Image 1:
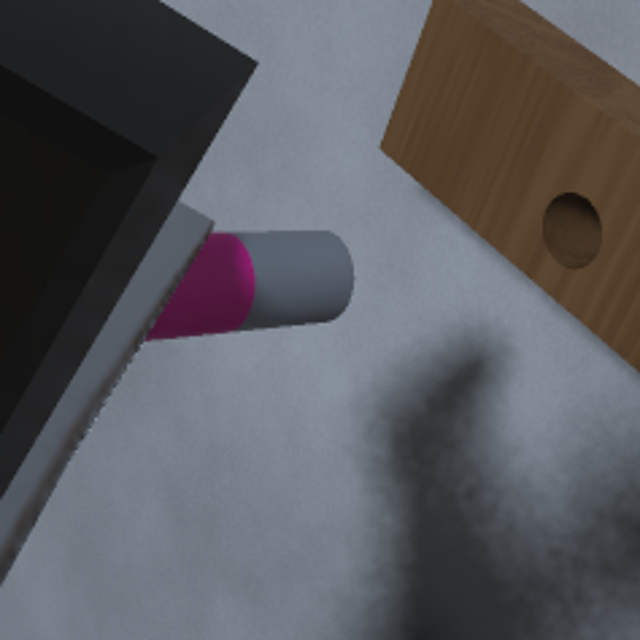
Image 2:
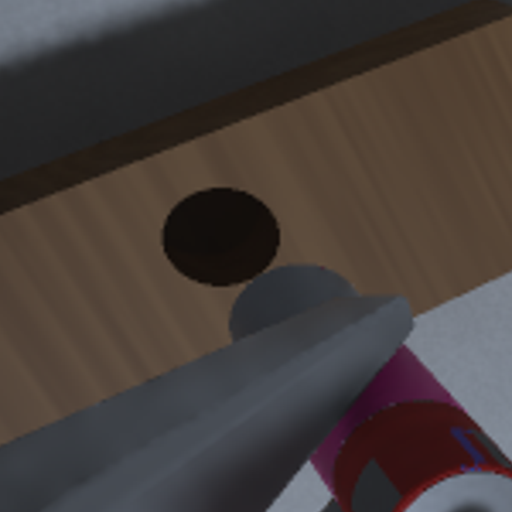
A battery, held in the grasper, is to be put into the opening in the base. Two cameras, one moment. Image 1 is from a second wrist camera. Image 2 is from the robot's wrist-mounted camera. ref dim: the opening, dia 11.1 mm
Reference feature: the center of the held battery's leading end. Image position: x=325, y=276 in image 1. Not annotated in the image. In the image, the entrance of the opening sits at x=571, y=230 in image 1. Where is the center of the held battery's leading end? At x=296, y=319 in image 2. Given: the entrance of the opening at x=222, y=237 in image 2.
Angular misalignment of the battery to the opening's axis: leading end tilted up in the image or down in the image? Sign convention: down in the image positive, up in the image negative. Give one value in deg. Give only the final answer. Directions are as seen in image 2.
-5
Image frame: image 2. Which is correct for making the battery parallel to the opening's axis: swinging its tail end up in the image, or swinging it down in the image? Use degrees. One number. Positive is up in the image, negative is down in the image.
5
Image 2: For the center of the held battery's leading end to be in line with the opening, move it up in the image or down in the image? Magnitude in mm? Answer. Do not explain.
2 mm down
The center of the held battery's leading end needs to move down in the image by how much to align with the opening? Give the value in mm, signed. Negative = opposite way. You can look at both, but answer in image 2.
2
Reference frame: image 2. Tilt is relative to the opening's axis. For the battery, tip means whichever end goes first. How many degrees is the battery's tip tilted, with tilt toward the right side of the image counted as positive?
-3°
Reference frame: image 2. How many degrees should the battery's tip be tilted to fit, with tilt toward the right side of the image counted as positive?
3°
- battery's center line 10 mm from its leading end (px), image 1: x=249, y=280
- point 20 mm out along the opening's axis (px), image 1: x=472, y=248
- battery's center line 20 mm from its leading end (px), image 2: x=362, y=403
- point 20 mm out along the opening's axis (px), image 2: x=250, y=282
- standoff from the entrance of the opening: 41 mm
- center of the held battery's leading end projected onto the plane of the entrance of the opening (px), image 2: x=228, y=218
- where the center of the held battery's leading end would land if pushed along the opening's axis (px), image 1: x=560, y=234
